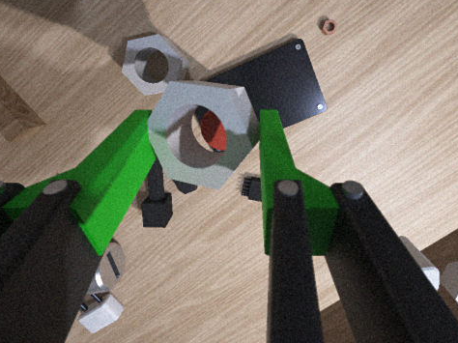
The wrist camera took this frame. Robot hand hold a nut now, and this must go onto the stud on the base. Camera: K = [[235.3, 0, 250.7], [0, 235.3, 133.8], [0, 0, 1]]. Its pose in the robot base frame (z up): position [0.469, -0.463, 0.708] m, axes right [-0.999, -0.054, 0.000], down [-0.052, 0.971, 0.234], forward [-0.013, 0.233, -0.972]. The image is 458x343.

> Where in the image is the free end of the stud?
(223, 128)
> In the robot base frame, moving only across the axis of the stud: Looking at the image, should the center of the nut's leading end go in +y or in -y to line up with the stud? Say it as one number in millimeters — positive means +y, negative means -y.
+3.3
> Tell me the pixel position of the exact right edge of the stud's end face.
(244, 128)
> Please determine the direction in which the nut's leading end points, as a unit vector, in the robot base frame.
[-0.24, -0.01, -0.97]
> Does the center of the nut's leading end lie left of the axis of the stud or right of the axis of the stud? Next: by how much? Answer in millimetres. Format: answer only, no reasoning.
left, 1.7 mm
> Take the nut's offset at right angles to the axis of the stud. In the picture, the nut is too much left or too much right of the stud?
Too much left
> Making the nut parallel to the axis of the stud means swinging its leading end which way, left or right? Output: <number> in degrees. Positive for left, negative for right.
+14
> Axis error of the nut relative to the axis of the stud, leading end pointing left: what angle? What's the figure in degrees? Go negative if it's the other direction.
-14
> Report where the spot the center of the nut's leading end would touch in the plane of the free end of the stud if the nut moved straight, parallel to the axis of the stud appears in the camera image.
(219, 122)
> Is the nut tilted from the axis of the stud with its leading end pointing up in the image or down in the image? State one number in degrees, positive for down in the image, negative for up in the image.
0
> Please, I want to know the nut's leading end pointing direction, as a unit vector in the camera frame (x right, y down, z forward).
[0.24, -0.23, 0.94]
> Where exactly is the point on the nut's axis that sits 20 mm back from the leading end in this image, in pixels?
(195, 137)
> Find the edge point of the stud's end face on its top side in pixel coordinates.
(222, 107)
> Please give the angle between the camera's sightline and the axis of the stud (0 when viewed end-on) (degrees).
14°
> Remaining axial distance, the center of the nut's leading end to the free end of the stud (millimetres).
Hard to tell from nearly end-on: about 4 to 17 mm. A look from the side would help.
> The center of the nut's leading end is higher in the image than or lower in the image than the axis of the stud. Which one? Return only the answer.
higher
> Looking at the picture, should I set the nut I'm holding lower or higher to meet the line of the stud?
lower
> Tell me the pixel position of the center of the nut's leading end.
(216, 126)
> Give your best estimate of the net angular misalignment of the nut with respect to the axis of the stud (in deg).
14°
